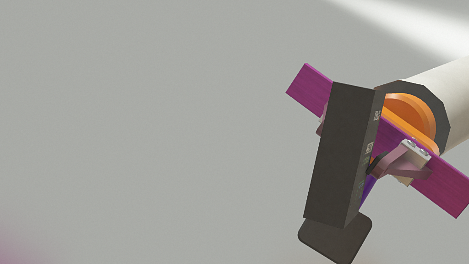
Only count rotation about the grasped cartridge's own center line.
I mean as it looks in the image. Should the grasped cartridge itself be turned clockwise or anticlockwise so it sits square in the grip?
Clockwise
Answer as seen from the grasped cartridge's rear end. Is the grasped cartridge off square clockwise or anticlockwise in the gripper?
Clockwise
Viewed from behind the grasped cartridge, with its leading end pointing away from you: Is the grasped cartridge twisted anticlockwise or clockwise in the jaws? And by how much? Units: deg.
Clockwise, 23.2°
